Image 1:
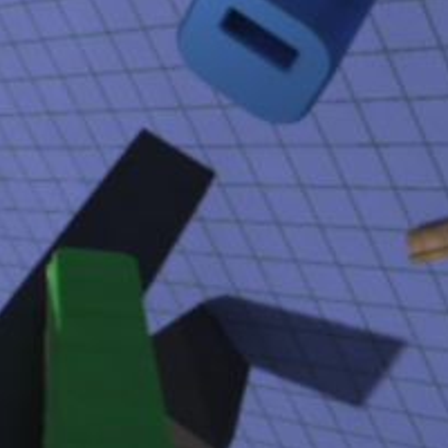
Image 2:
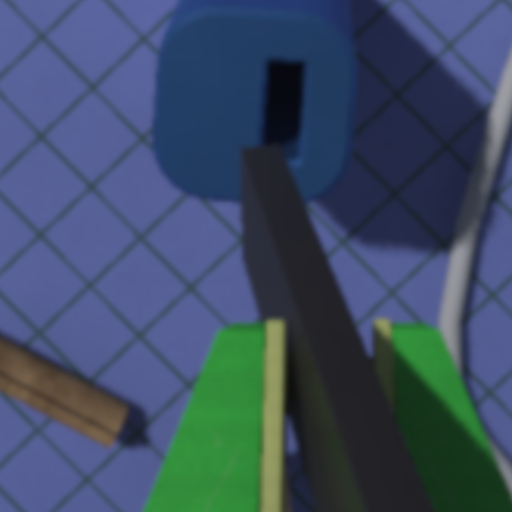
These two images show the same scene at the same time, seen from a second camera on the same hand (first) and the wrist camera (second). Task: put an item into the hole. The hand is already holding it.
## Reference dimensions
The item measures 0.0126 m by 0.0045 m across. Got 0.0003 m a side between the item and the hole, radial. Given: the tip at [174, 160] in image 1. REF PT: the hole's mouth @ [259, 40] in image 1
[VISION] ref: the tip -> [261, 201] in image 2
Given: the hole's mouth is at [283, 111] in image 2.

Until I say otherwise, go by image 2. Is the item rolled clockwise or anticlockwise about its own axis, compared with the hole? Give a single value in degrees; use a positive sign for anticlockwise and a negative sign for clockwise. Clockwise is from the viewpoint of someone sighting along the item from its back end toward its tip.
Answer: 5
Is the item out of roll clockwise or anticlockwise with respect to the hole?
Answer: anticlockwise
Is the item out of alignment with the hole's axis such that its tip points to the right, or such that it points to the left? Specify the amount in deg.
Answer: left, 11°
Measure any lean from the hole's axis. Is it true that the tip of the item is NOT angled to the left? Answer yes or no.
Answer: no
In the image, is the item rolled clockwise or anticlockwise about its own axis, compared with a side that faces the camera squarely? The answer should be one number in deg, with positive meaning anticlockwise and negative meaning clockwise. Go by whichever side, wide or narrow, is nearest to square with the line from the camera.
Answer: -18
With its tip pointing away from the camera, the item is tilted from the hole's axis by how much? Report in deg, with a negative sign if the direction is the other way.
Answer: -1
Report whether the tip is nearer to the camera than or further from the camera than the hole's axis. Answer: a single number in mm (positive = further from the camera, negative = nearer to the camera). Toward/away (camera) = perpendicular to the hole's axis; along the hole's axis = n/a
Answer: 0
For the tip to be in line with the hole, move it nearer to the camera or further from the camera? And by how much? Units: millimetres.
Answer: 0 mm
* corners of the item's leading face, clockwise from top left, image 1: [142, 126], [216, 172], [206, 194], [133, 148]
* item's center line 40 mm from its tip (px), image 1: [42, 352]
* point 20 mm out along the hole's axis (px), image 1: [208, 113]
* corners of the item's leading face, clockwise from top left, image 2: [240, 147], [280, 144], [281, 254], [241, 258]
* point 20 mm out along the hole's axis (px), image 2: [279, 170]
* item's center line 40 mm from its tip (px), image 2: [336, 415]
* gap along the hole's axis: 30 mm
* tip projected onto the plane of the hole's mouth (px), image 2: [270, 108]
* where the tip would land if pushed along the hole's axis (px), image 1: [253, 45]
